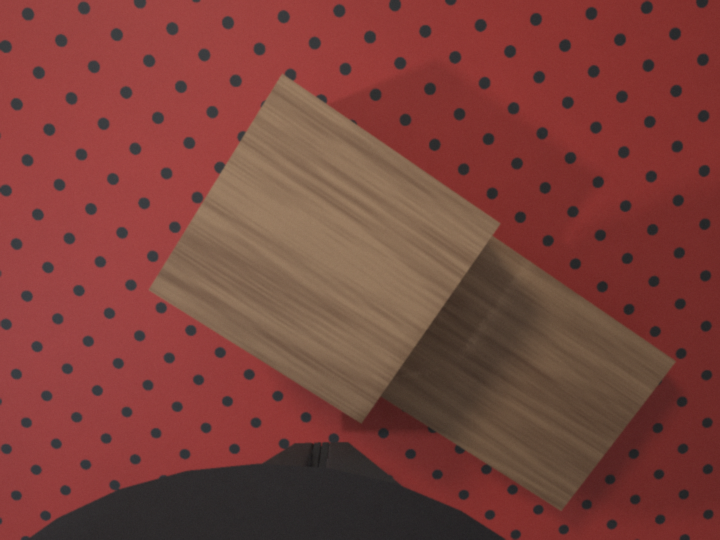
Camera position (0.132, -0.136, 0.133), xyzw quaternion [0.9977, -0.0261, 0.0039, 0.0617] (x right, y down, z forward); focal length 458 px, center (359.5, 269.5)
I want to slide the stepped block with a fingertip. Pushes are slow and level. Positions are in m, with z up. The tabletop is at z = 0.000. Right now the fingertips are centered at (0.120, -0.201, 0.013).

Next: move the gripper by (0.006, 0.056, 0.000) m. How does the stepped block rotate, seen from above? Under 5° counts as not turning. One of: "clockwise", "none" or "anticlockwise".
clockwise

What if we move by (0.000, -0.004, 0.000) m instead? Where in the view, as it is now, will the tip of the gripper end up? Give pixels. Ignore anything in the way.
(322, 463)

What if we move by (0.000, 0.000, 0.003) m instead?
(321, 456)
